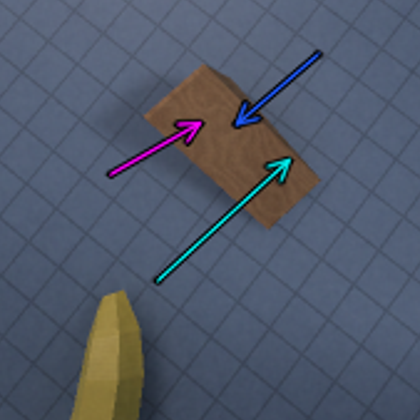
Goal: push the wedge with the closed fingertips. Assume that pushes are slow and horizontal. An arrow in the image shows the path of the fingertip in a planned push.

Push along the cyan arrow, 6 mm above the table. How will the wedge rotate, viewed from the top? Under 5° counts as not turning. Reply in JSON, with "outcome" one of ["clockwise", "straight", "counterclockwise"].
{"outcome": "counterclockwise"}
